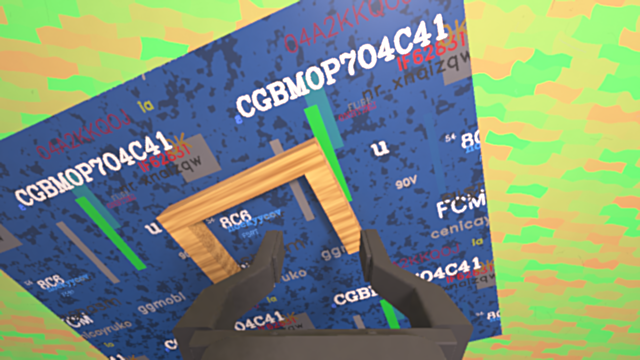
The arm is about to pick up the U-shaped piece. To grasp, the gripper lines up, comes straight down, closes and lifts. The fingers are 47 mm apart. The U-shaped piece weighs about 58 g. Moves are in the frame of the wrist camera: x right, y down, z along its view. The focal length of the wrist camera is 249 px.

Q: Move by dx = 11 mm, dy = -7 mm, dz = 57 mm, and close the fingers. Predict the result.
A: It's held firmly, and lifts cleanly.

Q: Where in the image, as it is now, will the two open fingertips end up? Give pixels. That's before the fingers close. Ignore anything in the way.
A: [306, 217] and [361, 216]

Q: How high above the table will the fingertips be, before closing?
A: 7 mm

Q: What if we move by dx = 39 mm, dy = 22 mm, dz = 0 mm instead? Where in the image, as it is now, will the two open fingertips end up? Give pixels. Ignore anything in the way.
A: [346, 278] and [422, 277]

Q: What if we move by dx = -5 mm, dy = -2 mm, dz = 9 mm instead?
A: [278, 236] and [350, 235]

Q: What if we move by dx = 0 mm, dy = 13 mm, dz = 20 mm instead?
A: [288, 254] and [354, 253]

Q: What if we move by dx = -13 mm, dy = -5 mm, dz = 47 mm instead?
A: [275, 221] and [333, 221]
